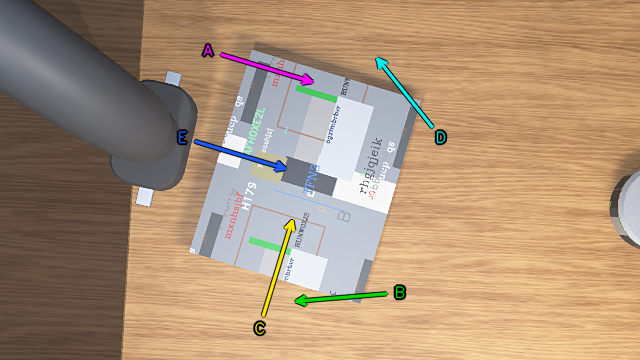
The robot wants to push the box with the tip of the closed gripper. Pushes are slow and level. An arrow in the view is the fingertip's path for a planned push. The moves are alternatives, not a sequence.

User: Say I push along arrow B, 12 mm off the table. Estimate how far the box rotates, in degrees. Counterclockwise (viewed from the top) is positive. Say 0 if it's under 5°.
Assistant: -21

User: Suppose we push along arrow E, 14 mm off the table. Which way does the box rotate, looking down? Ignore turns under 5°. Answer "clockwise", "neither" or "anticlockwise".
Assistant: neither

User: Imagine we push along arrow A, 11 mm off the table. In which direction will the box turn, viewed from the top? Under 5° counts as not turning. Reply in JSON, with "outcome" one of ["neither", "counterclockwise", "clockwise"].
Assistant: {"outcome": "clockwise"}
